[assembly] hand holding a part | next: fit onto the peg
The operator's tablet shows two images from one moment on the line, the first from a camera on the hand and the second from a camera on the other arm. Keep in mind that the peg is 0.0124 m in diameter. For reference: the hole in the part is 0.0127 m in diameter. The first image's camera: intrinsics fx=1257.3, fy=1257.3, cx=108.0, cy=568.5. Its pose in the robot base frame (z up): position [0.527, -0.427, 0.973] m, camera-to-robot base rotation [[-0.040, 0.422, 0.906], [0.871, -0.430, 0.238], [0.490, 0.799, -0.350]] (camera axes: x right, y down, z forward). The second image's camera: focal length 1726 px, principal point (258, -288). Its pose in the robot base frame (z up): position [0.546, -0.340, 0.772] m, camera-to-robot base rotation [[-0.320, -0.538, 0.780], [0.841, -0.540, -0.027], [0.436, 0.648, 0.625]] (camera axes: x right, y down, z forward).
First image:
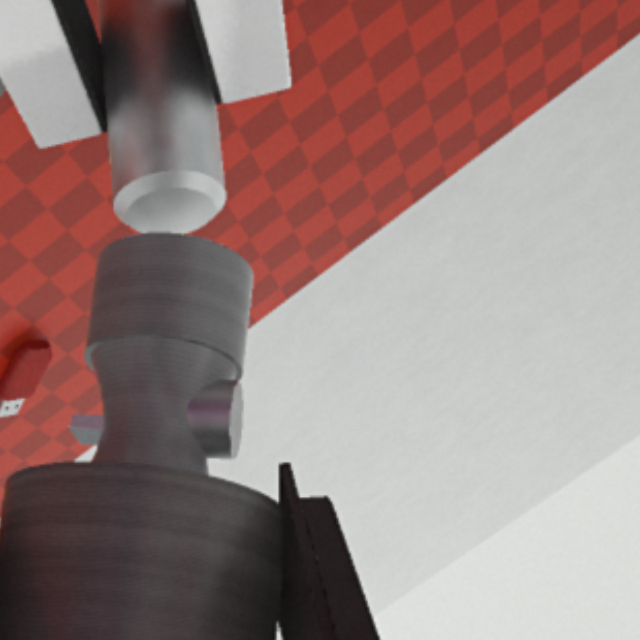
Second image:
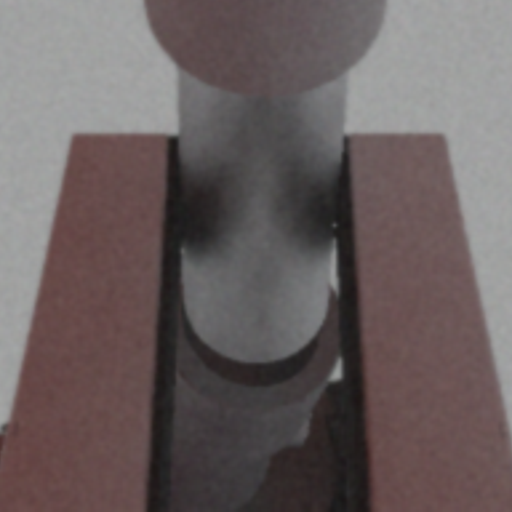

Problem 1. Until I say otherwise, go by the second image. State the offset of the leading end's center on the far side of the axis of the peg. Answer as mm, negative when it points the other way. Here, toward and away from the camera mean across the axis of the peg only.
1.4
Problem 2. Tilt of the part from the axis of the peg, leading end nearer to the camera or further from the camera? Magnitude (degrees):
0°
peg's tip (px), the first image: (170, 212)
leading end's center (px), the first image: (175, 268)
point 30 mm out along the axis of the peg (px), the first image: (193, 472)
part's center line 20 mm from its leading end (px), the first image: (153, 443)
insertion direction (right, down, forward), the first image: [-0.07, -0.96, 0.26]
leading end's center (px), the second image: (251, 316)
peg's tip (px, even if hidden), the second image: (255, 299)
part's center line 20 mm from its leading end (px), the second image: (207, 409)
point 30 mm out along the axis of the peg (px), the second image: (251, 446)
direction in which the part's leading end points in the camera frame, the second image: [0.22, -0.69, -0.69]
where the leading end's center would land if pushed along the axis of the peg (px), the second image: (252, 284)
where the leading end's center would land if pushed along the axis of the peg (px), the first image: (170, 220)
